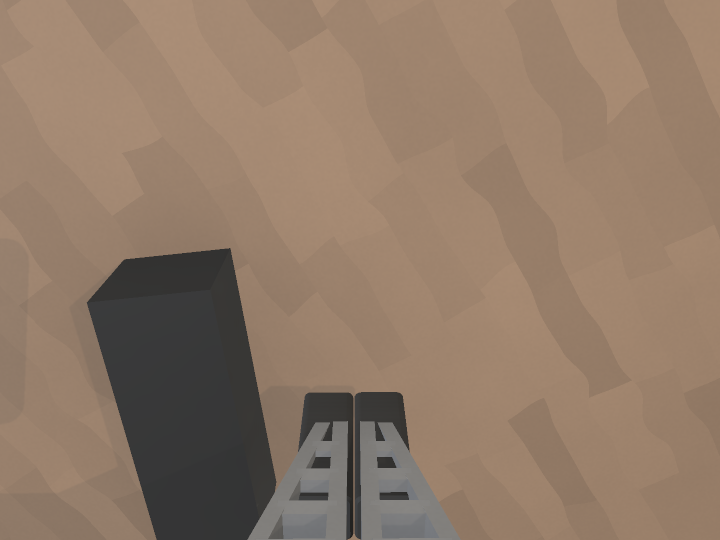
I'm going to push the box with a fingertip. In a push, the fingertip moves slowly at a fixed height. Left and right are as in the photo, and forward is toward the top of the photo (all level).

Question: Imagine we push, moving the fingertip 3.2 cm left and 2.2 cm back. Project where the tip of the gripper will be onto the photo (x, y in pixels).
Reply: [203, 498]

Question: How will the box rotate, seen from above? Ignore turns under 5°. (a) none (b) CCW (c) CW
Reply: c
